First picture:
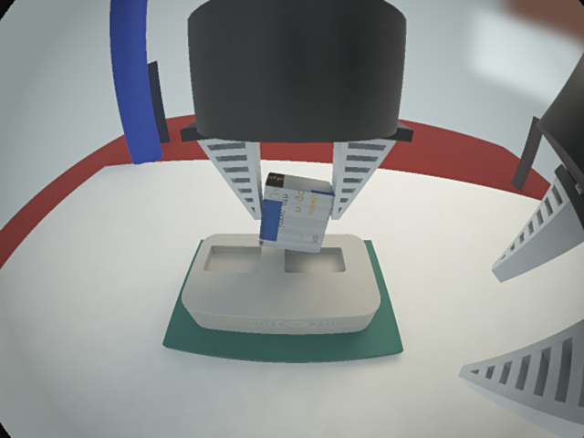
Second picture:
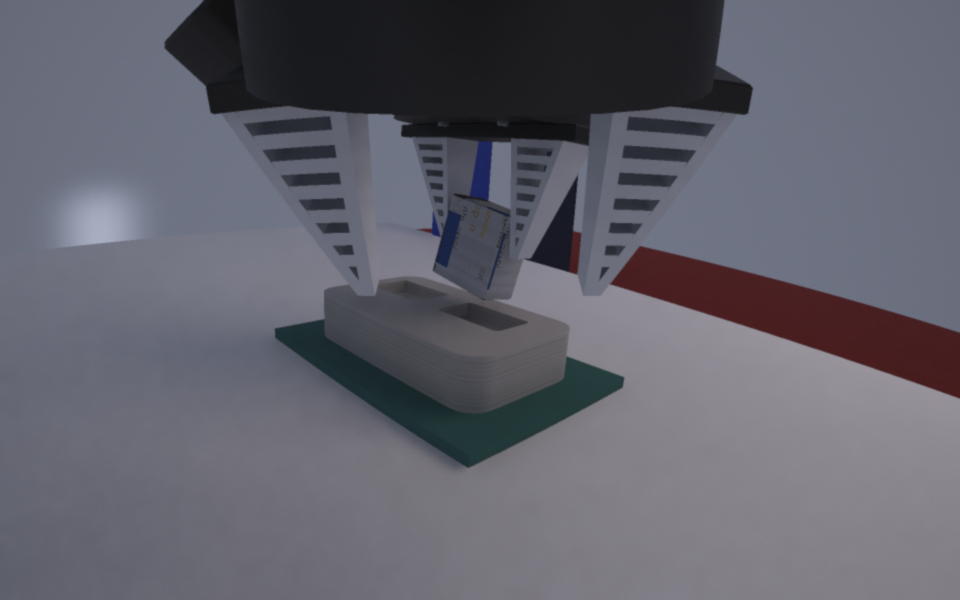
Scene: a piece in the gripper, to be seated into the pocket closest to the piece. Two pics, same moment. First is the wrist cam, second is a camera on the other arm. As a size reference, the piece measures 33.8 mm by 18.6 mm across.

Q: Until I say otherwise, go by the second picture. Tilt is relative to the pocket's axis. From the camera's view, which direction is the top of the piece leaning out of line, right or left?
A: Right
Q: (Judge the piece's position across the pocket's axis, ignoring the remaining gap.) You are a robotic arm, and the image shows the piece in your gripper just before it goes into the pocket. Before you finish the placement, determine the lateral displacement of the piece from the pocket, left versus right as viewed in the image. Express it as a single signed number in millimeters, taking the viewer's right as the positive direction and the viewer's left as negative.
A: -5.6 mm
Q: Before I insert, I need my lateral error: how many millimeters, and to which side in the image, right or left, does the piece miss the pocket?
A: 5.6 mm, left
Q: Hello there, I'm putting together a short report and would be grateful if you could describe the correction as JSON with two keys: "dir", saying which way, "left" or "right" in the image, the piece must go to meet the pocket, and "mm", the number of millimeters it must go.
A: {"dir": "right", "mm": 5.6}
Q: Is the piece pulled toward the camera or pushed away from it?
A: pushed
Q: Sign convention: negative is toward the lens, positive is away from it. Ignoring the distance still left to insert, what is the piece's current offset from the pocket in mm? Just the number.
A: 14.8
